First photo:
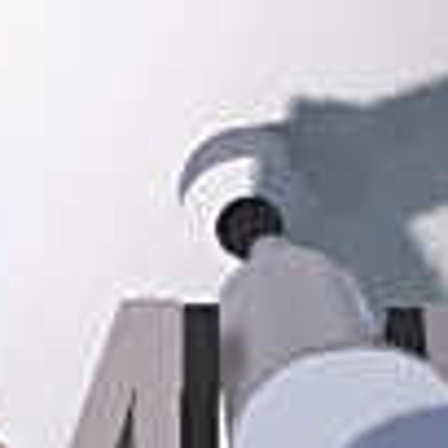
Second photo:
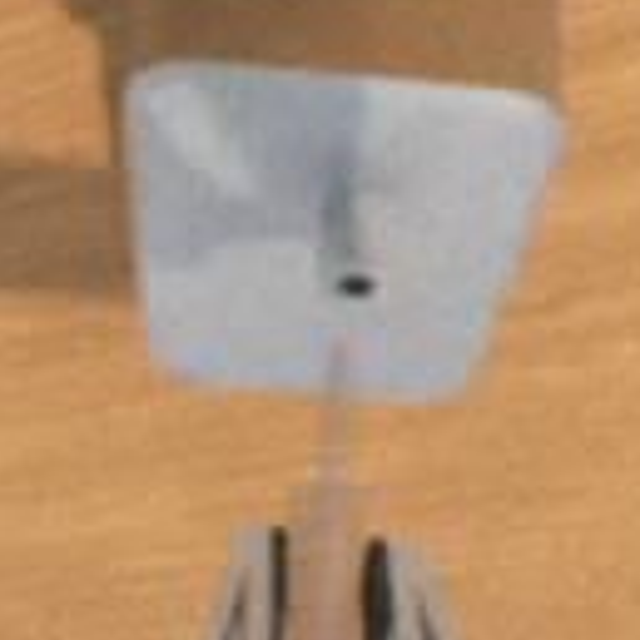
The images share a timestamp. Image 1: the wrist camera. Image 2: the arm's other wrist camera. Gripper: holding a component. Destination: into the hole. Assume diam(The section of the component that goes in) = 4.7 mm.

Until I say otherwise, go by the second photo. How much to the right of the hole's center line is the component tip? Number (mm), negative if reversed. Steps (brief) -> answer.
Tip at (342, 349), hole at (356, 286)
Gap along the axis ≈ 10.3 mm
Pushed straight in, it lands at (345, 285)
Its miss has a component of 10.8 px left
Scale that way ≈ 7.14 px/mm
Offset = 10.8 / 7.14 = 1.5 mm
Answer: -1.5
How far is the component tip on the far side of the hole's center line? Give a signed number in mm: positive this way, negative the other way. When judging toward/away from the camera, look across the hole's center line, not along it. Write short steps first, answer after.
The second photo: tip at (342, 349), hole at (356, 286)
The first photo: tip at (272, 260), hole at (249, 228)
Let g be the gap along the axis, d the offset away from the second photo's camera, and s the offset to the right in the second photo
s ≈ -1.5 mm
In the second photo it looks 8.5 mm out along the axis: 0.83 g + 0.55 d = 8.5
In the first photo it looks 2.5 mm out along the axis: 0.24 g - 0.97 d + 0.04 s = 2.5
Solving: g = 10.3 mm, d = -0.1 mm
Answer: -0.1
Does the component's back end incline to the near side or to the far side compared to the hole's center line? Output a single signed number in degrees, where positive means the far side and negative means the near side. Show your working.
If it were straight, the component would be seen about 59° from end-on
It's seen about 62° from end-on
Its back end leans 62 - 59 = 3° to the far side, so its tip points to the near side
Answer: 3
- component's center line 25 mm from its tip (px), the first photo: (293, 337)
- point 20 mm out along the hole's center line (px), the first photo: (254, 295)
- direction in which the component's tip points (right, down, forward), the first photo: [-0.05, -0.18, 0.98]
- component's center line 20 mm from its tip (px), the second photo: (331, 484)
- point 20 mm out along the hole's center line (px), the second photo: (351, 412)
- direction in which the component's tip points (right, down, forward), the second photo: [0.09, -0.92, 0.37]
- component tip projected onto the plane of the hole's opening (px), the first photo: (268, 227)
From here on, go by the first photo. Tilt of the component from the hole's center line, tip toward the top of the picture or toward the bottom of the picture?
down
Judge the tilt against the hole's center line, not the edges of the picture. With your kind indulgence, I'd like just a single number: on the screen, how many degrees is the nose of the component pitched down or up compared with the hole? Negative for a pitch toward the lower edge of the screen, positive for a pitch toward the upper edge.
-3°
